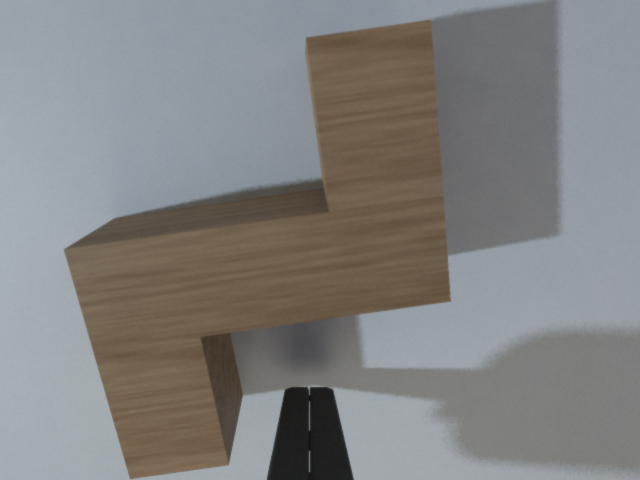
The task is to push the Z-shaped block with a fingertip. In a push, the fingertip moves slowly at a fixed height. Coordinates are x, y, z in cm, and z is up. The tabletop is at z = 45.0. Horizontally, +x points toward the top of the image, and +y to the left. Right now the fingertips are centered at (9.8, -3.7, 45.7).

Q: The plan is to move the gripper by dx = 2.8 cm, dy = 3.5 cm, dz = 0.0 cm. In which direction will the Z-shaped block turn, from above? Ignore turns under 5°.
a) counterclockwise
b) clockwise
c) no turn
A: b

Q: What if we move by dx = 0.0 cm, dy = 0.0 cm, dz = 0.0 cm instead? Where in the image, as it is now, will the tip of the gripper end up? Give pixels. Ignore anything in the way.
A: (308, 391)

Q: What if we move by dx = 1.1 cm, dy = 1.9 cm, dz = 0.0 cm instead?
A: (242, 358)

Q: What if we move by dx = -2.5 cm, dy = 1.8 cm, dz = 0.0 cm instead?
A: (249, 465)

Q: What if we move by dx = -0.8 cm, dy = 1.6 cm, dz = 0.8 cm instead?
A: (251, 437)
